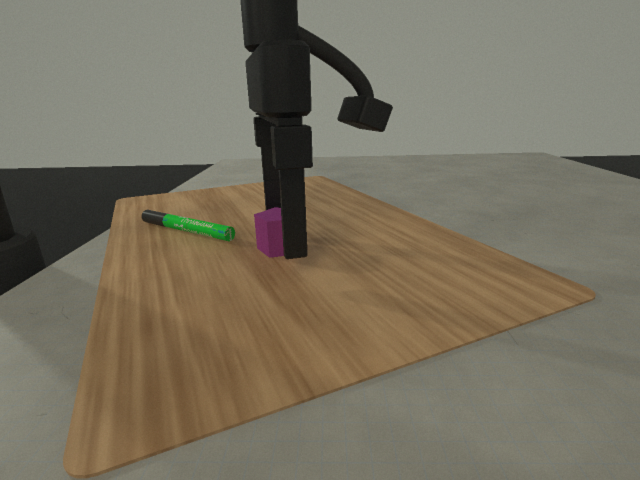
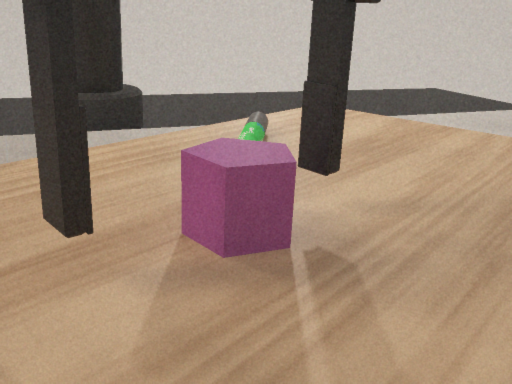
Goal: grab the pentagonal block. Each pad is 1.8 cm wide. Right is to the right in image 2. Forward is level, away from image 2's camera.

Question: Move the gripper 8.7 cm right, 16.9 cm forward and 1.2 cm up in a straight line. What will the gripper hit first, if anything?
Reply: The pentagonal block
